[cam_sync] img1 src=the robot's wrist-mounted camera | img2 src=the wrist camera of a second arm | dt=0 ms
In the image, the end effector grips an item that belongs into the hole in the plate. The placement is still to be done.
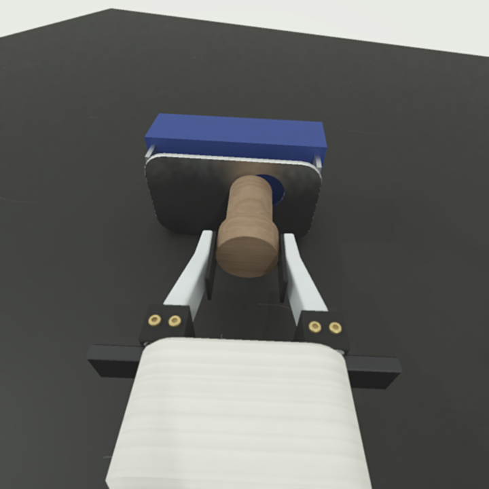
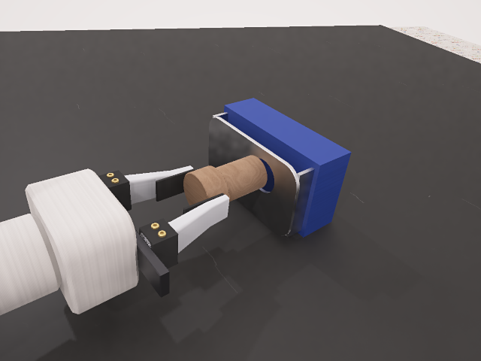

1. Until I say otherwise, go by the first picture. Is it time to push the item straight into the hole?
Not yet. Move the item 7.8 mm right and 0.7 mm towards the camera. Then slide it straight in.
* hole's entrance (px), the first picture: (262, 192)
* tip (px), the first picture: (250, 193)
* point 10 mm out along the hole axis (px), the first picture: (261, 202)
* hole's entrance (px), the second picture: (262, 175)
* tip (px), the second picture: (255, 171)
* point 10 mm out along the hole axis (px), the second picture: (252, 179)
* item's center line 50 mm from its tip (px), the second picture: (205, 191)
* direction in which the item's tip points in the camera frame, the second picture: [0.78, -0.31, 0.54]
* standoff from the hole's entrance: 0.7 mm
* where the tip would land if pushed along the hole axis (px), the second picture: (256, 171)
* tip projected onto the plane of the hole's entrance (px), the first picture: (251, 192)
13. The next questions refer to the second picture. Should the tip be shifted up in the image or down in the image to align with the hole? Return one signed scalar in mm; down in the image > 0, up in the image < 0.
+5.0
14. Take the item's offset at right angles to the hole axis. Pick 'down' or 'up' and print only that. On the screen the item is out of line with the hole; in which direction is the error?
up
